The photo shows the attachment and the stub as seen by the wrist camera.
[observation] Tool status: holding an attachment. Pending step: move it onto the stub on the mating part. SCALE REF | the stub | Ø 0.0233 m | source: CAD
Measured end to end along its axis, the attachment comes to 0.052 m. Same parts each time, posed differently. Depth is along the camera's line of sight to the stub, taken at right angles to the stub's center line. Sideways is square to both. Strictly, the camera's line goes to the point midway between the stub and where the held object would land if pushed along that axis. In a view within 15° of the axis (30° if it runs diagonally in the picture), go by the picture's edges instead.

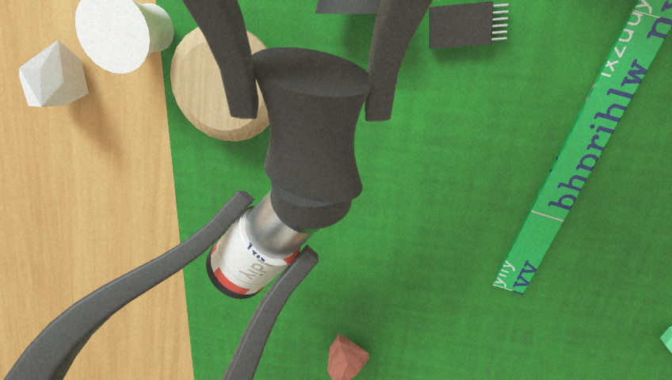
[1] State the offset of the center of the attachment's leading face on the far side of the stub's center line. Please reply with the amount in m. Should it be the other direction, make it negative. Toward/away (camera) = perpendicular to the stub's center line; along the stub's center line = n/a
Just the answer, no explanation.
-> 0.000
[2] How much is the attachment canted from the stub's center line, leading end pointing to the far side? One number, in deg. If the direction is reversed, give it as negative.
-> 19
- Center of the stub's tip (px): (298, 206)

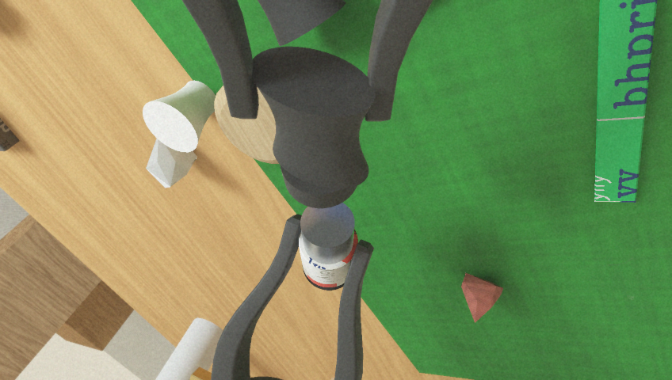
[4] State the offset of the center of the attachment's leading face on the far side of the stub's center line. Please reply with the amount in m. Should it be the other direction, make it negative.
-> 0.005
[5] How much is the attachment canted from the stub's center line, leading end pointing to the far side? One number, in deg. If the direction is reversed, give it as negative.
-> 3
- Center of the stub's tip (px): (327, 222)

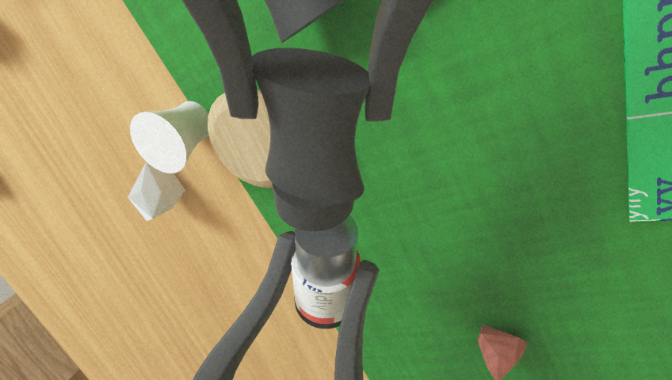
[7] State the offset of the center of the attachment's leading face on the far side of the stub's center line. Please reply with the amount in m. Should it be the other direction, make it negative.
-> 0.005
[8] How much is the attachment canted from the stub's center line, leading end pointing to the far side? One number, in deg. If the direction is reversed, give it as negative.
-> -2
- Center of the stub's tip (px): (326, 231)

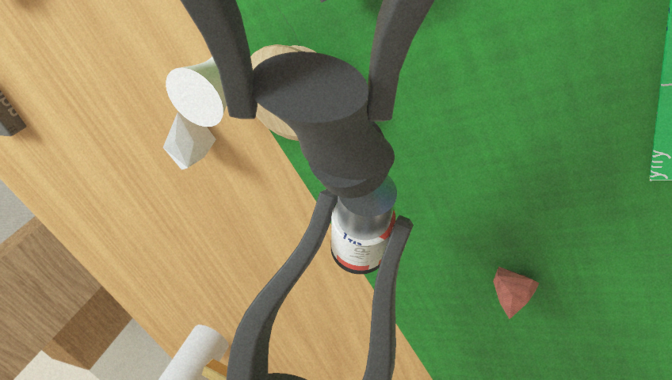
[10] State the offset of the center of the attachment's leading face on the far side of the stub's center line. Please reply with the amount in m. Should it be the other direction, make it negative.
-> 0.003
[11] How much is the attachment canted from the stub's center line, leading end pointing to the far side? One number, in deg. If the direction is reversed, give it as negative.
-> 15
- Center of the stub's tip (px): (367, 191)
